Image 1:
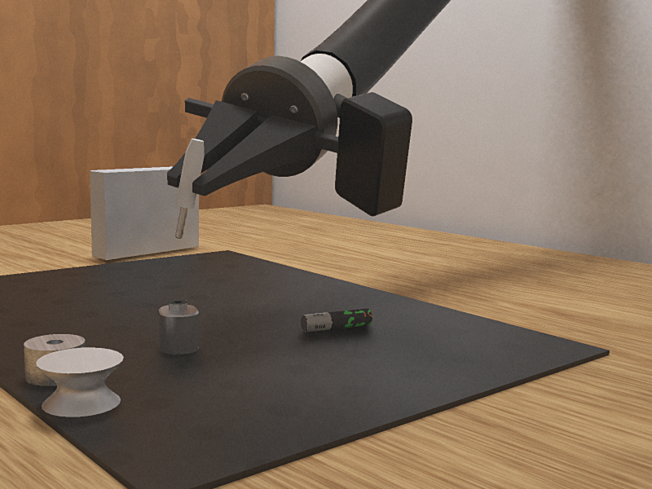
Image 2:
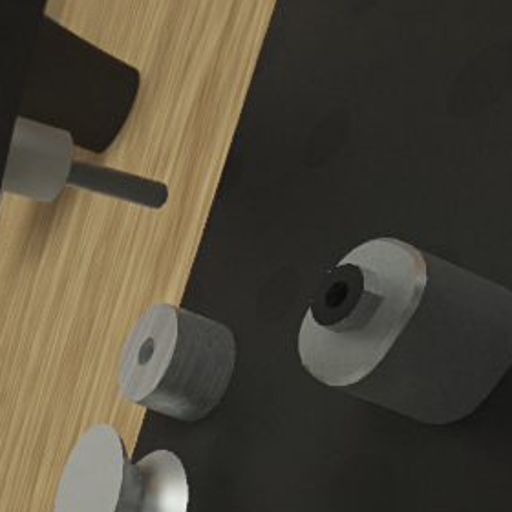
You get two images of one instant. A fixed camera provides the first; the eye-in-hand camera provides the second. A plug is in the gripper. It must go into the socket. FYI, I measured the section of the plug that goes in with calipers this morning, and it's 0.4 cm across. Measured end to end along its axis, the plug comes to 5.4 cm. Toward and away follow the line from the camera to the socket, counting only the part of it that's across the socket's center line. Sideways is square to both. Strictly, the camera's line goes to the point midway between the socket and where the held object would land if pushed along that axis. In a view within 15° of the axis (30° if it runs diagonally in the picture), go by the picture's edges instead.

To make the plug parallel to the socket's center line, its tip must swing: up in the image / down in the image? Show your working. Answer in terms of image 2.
Tip at (162, 197)
20 mm back along its center line: (41, 163)
If it were straight, that would be at (40, 144)
The difference has a component of 16.4 px down in the image
At about 7.49 px/mm, that's 16.4 / 7.49 = 2.2 mm
Its tail end leans asin(2.2 / 20) = 6° that way, so its tip points up in the image
Answer: Down
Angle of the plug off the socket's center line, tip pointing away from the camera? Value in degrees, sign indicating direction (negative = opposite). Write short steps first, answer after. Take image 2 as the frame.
If it were straight, the plug would be seen about 67° from end-on
It's seen about 57° from end-on
Its tail end leans 67 - 57 = 10° closer to the camera, so its tip points farther from the camera
Answer: +10
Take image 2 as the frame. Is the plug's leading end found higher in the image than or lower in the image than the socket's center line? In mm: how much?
Higher, 3.2 mm
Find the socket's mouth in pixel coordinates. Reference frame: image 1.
(177, 302)
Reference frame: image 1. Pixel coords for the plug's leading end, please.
(178, 237)
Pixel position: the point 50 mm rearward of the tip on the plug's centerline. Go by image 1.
(196, 147)
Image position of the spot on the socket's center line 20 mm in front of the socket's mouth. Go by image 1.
(177, 266)
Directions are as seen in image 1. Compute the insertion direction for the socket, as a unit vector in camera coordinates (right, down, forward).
[-0.02, 0.99, 0.17]
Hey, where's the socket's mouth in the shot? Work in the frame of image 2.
(336, 294)
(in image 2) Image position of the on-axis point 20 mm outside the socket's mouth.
(232, 251)
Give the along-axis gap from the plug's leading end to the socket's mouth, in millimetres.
34.8 mm
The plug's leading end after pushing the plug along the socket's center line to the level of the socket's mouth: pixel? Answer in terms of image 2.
(351, 278)
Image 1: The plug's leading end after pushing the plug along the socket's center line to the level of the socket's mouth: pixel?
(178, 300)
